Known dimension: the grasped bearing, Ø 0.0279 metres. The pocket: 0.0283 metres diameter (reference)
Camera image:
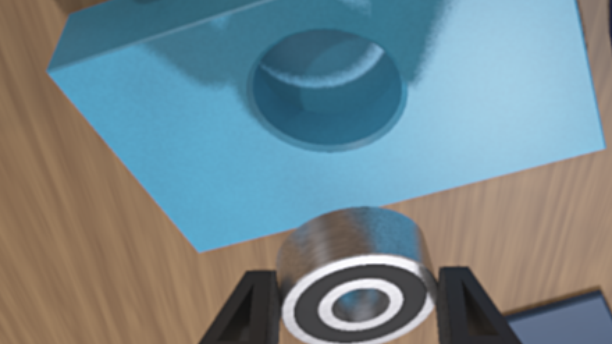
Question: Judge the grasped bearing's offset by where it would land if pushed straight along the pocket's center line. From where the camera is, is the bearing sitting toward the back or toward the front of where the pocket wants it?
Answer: back

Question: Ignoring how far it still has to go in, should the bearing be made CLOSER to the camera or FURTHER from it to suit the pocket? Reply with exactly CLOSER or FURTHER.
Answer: CLOSER

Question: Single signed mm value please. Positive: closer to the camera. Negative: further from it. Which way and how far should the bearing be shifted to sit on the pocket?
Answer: 17.7

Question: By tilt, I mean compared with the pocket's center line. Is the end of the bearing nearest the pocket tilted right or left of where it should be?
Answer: left

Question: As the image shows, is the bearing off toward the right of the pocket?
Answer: Yes

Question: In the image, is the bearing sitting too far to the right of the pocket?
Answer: Yes

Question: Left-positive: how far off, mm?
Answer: -4.9 mm
